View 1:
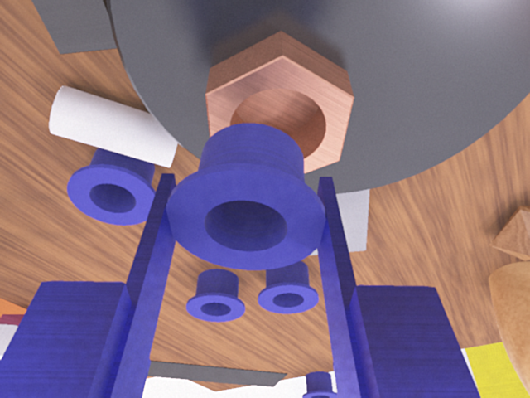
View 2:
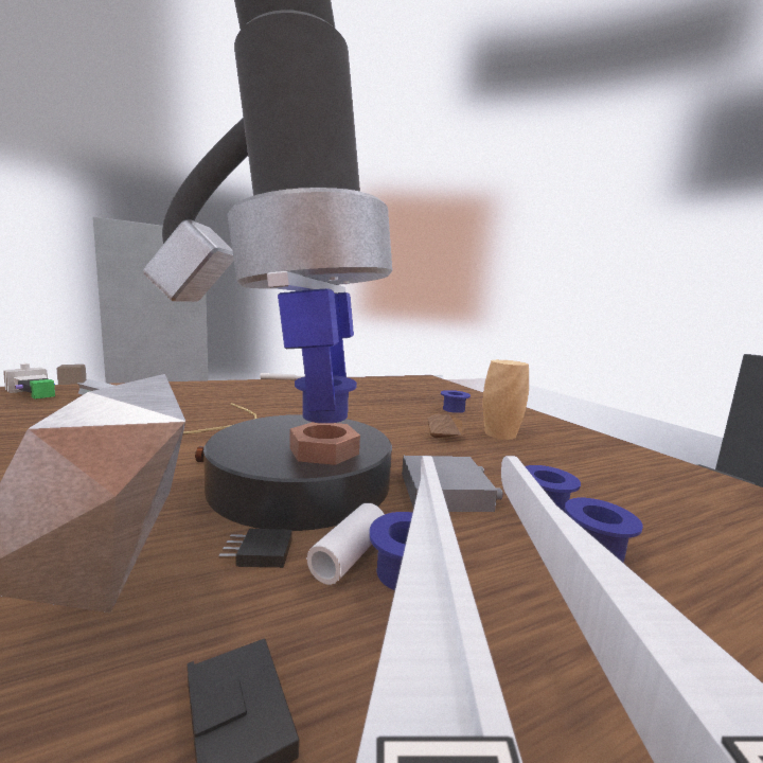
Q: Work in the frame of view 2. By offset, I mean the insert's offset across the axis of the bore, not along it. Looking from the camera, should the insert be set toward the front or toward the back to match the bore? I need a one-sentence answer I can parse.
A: It should be set toward the back.
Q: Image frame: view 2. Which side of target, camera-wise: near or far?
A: Near.
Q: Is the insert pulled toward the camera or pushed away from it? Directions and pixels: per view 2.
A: pulled
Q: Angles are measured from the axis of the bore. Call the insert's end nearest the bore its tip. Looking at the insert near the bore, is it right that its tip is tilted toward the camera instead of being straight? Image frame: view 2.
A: No
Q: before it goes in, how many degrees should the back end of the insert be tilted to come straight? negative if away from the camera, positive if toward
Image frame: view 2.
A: -3°
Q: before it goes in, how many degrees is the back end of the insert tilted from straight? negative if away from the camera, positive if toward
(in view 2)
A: +3°
